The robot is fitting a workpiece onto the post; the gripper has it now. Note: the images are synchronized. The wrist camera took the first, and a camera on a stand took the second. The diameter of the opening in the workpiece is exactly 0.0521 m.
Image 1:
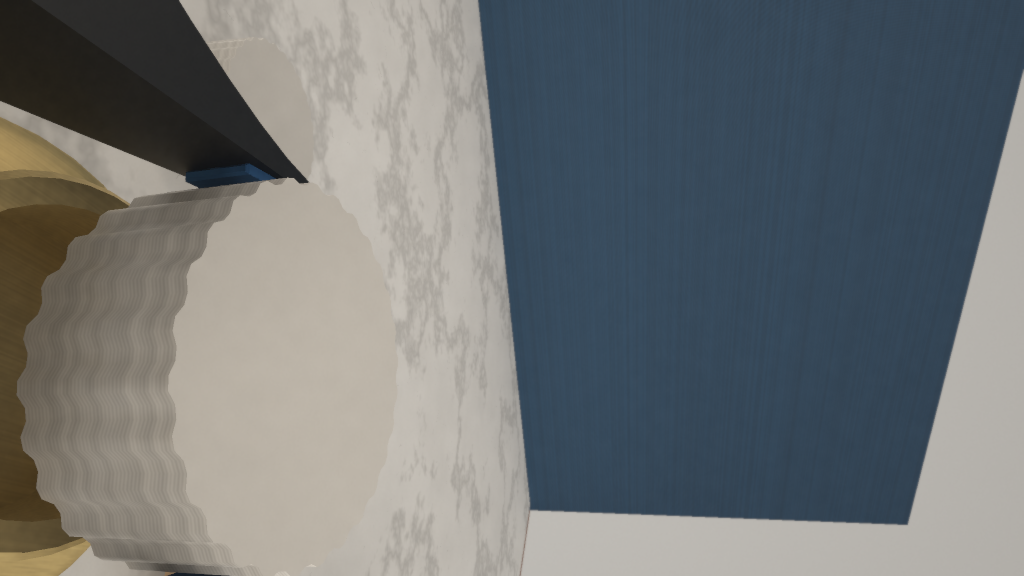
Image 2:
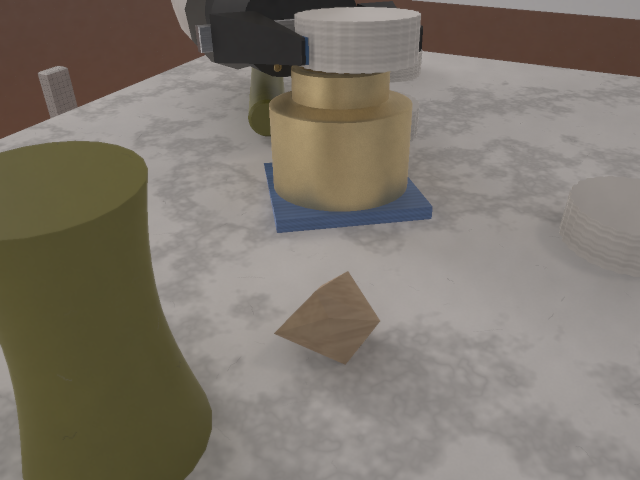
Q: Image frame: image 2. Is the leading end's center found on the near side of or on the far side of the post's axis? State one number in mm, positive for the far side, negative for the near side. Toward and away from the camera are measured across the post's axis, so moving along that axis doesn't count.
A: -16
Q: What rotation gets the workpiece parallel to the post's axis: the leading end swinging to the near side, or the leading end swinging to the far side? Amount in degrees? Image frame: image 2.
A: 0 degrees
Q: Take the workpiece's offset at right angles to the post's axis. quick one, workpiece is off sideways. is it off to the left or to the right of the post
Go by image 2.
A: to the right
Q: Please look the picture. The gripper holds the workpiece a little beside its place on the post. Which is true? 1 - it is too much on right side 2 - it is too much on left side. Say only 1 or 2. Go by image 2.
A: 1
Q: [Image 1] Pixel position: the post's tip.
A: x=74, y=357
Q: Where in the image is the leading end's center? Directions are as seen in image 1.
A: x=201, y=373
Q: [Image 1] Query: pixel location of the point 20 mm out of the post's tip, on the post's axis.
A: x=199, y=352
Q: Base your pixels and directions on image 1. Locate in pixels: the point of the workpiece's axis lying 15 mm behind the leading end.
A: x=283, y=370
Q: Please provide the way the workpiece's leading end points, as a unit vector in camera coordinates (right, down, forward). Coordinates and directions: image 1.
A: [-0.97, 0.06, 0.24]
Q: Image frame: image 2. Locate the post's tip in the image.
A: x=340, y=65
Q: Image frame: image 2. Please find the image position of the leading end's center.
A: x=356, y=60
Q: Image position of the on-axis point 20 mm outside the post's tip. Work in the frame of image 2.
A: x=340, y=23
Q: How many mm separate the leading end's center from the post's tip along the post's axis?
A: 5 mm
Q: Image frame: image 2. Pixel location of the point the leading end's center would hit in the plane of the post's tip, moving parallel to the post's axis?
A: x=356, y=71
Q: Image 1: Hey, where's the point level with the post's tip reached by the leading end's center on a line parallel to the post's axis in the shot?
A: x=175, y=374
